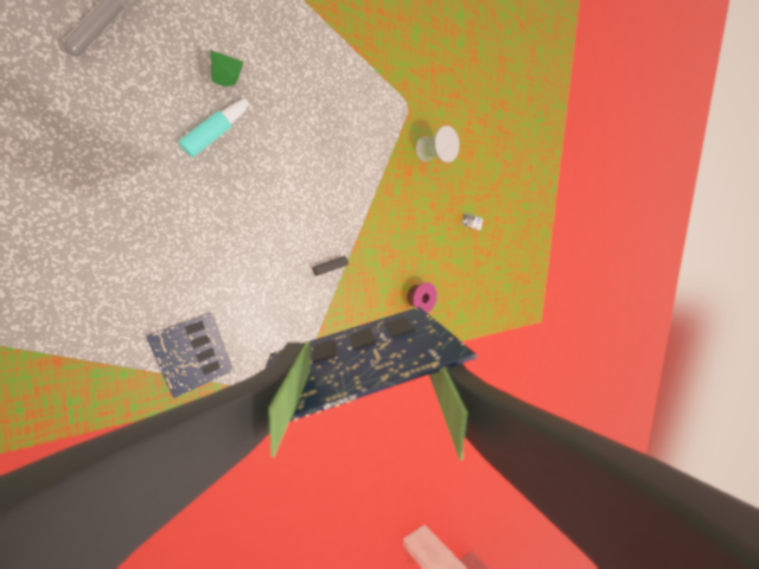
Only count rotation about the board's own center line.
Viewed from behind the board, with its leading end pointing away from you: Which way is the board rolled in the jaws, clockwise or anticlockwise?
anticlockwise
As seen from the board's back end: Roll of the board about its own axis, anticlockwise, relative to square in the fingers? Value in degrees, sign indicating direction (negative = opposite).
17.0
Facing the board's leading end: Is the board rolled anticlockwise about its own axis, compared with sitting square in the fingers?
no
